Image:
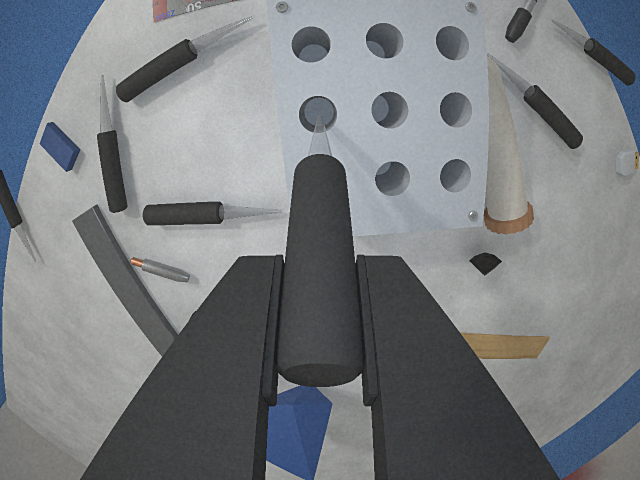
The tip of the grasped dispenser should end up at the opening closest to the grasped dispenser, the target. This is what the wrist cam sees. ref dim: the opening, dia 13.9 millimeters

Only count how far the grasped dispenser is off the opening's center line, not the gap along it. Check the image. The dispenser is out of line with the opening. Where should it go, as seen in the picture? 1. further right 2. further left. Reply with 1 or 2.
2
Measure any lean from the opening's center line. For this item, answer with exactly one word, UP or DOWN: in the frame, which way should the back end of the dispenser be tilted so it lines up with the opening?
UP
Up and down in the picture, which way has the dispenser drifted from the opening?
Down
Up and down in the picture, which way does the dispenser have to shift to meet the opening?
Up
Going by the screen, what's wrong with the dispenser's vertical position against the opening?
It's low
